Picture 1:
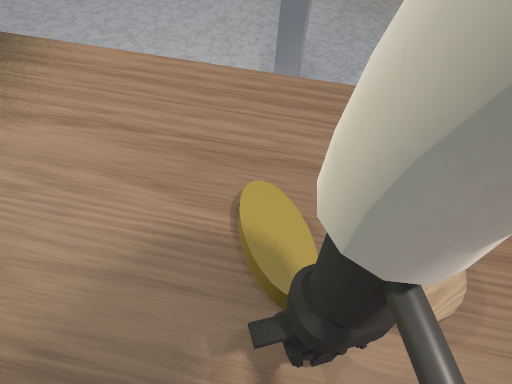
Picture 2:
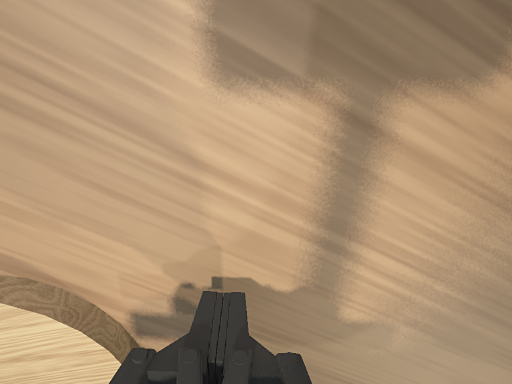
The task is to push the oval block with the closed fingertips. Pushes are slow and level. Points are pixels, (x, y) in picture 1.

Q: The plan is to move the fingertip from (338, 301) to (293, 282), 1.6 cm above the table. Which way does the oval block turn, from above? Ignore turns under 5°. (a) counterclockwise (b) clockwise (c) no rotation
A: b
